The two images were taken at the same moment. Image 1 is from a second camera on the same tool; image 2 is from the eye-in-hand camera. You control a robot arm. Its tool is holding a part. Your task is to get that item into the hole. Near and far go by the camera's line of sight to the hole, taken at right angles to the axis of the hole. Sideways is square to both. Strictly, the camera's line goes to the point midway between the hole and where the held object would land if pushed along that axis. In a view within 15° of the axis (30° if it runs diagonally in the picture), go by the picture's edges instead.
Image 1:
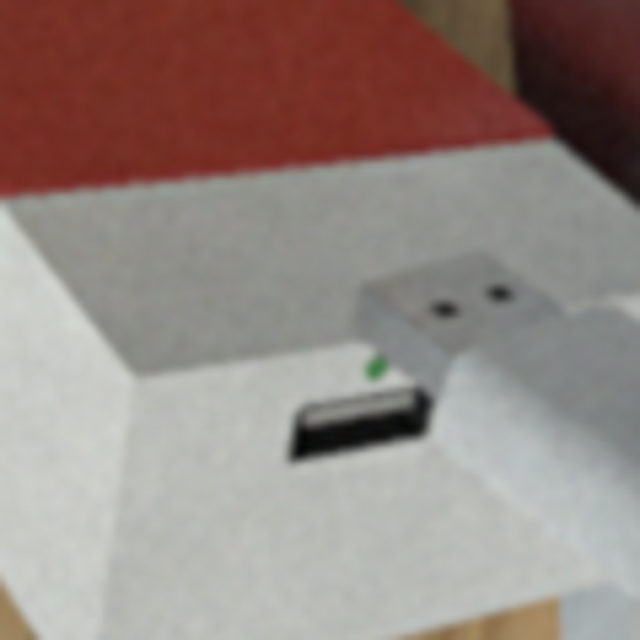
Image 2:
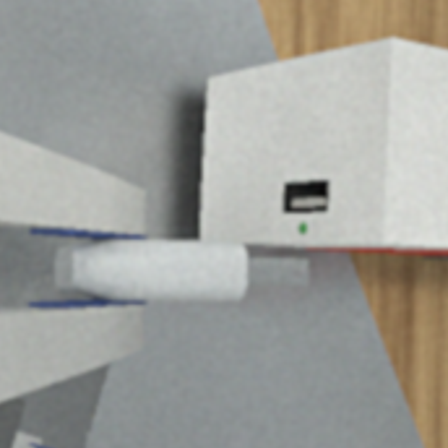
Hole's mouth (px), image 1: (363, 423)
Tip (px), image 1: (415, 289)
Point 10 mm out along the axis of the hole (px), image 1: (434, 499)
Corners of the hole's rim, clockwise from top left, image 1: (298, 410), (435, 385), (424, 434), (289, 461)
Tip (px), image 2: (293, 272)
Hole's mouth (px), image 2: (305, 196)
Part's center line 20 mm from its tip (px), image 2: (181, 270)
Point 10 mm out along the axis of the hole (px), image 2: (255, 192)
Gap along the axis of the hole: 1 mm
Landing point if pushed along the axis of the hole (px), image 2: (297, 272)
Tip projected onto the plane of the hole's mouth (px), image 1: (408, 282)
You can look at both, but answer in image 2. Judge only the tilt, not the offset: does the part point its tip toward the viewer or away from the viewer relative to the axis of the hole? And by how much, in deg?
Toward, 8 degrees
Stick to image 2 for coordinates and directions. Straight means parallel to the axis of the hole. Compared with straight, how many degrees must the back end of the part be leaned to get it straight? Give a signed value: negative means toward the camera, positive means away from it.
-8°
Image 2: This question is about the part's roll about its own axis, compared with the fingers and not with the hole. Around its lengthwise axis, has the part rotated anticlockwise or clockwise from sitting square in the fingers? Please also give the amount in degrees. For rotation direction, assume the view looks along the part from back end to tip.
0 degrees
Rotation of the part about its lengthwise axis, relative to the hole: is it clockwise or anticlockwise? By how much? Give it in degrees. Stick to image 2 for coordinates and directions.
0 degrees
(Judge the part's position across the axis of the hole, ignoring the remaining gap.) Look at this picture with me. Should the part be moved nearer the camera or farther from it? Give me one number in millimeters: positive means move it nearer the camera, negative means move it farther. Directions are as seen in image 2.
+1 mm
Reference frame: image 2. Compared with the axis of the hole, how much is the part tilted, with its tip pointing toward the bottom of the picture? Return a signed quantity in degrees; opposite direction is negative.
-1
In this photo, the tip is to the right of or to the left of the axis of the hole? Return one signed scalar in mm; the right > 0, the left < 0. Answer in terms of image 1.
10
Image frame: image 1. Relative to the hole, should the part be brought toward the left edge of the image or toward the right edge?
It should be brought toward the left edge.
